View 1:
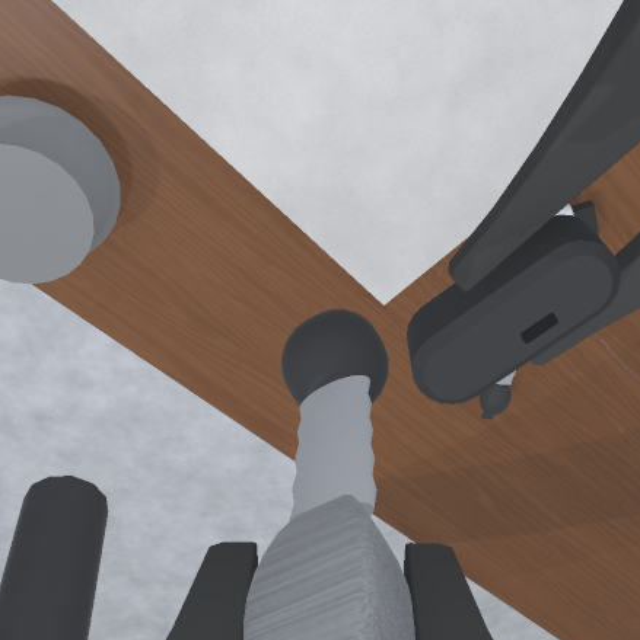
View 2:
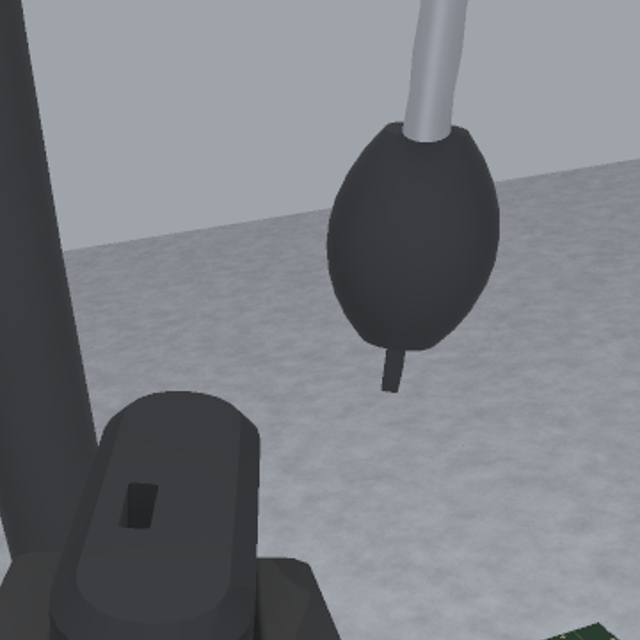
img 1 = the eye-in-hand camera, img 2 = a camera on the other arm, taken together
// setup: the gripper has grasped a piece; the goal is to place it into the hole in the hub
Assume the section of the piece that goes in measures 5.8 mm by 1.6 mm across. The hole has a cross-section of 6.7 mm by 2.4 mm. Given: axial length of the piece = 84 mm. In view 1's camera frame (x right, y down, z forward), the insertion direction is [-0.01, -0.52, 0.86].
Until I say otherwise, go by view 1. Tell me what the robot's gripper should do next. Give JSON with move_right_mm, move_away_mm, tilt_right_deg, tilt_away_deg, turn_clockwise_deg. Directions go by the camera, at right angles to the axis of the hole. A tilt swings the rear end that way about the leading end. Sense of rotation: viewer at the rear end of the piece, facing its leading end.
{"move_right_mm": 32.6, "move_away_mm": 9.7, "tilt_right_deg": 0, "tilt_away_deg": 0, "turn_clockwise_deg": -11}
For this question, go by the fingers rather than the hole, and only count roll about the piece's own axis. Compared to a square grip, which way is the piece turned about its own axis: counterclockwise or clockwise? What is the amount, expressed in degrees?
counterclockwise, 29°
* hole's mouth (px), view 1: x=539, y=328
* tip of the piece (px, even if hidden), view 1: x=335, y=325
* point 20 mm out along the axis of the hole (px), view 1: x=566, y=384
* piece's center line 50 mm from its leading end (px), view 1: x=332, y=501
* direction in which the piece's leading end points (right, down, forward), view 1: [-0.01, -0.52, 0.86]
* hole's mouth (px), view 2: x=139, y=505
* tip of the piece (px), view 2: x=392, y=380
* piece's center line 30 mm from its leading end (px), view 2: x=435, y=62
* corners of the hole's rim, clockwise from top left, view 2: x=129, y=482, x=158, y=484, x=149, y=529, x=117, y=527
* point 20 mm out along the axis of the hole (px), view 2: x=143, y=258
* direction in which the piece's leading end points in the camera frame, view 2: [-0.03, 0.90, 0.44]
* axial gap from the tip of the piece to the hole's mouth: 0.3 mm
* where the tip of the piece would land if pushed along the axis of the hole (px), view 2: x=391, y=383
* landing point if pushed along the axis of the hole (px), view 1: x=336, y=324
